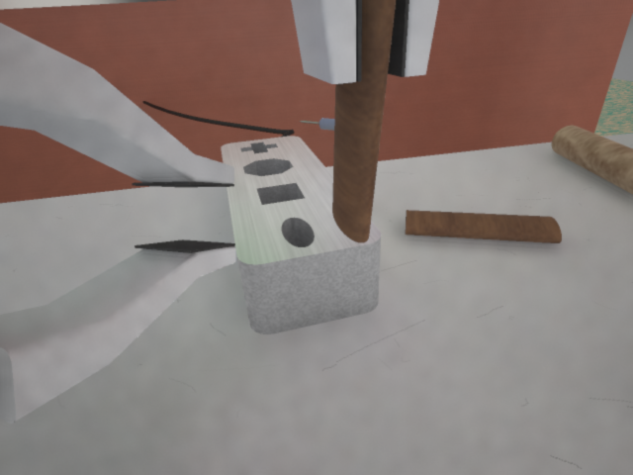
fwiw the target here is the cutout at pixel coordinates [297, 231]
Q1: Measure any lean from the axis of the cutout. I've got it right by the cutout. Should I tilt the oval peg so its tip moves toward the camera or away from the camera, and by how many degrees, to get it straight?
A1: Tip toward the camera, 11°

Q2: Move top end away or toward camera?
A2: away

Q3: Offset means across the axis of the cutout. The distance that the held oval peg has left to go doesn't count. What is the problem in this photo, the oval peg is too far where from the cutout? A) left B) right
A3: B

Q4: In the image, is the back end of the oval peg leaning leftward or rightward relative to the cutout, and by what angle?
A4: Rightward, 2°

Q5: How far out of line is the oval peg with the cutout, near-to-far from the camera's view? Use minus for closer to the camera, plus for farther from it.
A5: -17.3 mm

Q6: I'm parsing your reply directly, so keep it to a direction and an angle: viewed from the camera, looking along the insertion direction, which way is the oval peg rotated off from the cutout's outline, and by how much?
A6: counterclockwise 3°

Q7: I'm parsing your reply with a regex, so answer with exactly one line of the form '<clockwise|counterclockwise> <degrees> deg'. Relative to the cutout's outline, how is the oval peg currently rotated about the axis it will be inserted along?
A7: counterclockwise 3 deg

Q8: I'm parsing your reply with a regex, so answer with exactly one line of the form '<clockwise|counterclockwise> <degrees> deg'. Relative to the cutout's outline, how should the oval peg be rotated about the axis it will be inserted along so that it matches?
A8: clockwise 3 deg
